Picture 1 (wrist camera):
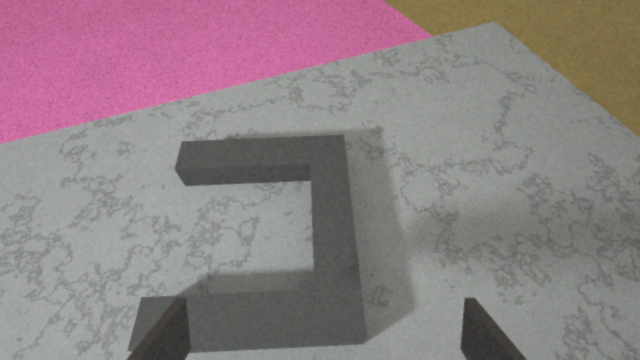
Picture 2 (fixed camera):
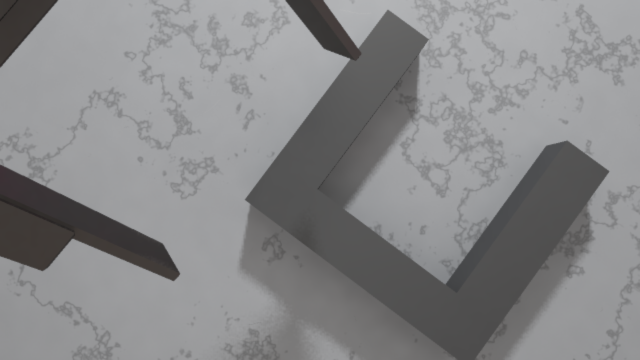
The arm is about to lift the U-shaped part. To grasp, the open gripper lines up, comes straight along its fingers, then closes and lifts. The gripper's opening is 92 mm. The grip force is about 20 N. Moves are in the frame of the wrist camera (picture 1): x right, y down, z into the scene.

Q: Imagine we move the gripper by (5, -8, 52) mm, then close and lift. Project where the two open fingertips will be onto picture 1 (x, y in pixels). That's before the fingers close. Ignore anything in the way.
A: (241, 260) and (425, 260)

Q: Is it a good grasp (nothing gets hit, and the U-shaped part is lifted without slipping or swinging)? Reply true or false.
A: true

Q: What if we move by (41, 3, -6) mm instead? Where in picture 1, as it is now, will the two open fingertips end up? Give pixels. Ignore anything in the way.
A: (309, 340) and (599, 340)

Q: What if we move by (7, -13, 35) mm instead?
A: (237, 259) and (443, 258)

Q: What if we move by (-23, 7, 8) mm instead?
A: (135, 333) and (388, 332)

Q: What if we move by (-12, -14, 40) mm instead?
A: (198, 253) and (397, 252)

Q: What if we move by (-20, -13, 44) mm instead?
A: (185, 253) and (377, 252)

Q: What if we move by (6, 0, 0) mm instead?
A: (206, 322) and (477, 322)

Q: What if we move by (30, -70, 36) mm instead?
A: (287, 131) and (492, 129)
